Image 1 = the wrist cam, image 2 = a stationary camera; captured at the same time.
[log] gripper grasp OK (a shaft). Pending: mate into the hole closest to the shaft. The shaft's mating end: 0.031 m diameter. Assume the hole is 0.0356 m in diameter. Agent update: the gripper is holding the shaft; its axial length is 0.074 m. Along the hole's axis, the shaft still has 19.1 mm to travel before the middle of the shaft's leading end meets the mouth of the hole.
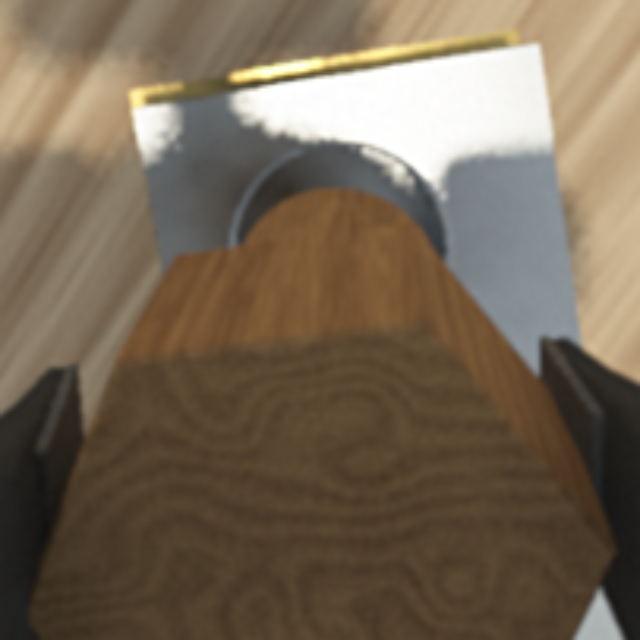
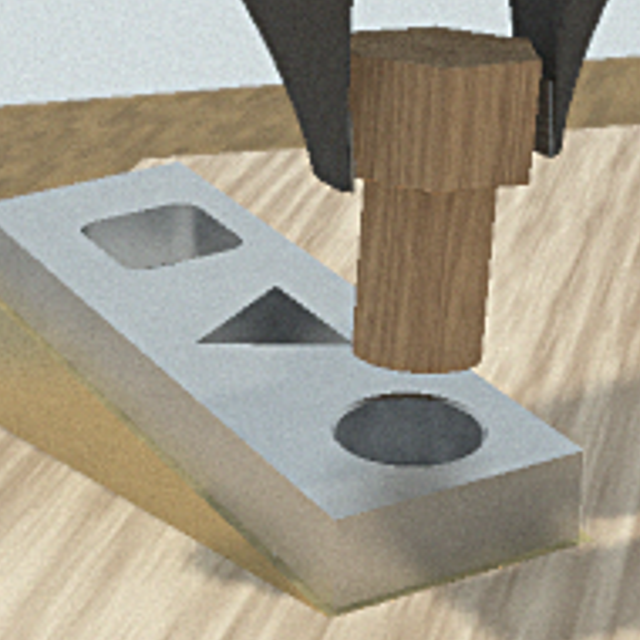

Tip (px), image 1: (337, 288)
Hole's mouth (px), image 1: (342, 251)
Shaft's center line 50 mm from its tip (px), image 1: (323, 446)
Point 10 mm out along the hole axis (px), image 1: (347, 263)
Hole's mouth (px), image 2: (409, 428)
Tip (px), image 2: (416, 353)
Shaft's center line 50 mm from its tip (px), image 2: (432, 149)
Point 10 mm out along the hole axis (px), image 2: (409, 392)
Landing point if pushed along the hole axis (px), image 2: (414, 423)
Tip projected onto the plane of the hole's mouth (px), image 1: (327, 263)
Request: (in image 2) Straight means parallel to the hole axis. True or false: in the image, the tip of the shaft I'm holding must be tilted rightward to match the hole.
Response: True
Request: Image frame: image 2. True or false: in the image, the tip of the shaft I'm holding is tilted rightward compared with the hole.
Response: False
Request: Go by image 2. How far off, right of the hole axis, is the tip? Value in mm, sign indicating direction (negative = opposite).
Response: 1.4
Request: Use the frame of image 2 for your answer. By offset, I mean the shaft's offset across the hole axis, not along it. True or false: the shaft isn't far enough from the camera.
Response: False
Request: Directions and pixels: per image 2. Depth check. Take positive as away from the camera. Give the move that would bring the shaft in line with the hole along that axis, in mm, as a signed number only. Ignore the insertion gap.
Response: -2.8
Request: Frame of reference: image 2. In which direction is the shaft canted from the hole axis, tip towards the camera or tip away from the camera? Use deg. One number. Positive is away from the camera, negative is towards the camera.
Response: -9
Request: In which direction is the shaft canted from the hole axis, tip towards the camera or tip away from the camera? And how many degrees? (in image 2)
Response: Towards, 9°
